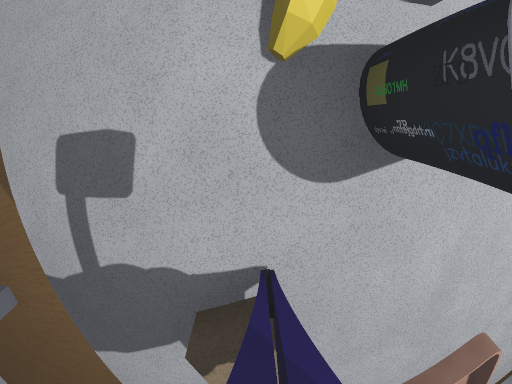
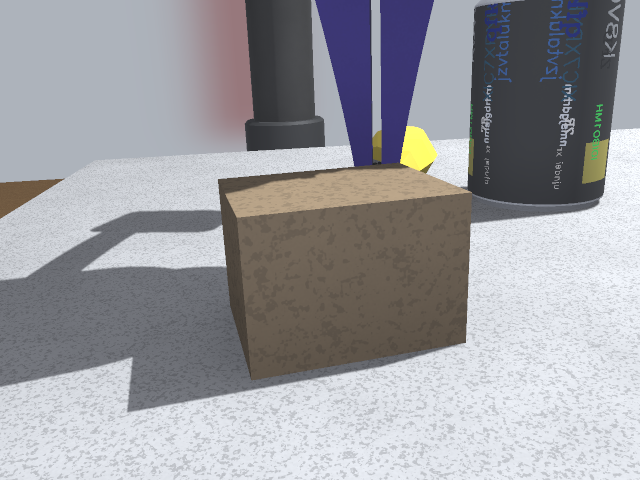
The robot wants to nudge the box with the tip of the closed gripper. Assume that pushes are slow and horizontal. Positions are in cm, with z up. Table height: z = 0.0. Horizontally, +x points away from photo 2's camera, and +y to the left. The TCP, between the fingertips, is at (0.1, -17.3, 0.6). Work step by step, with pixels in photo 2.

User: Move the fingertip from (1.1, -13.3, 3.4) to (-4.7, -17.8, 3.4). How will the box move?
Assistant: Center of mass: (335, 256)
Path: (278, 185) to (406, 218)
Looking along the push, its line passes 2.0 cm left of the center of mass.
Pushing on the left turns it clockwise.
Answer: It slides, and turns clockwise by about 45° (seen from above).
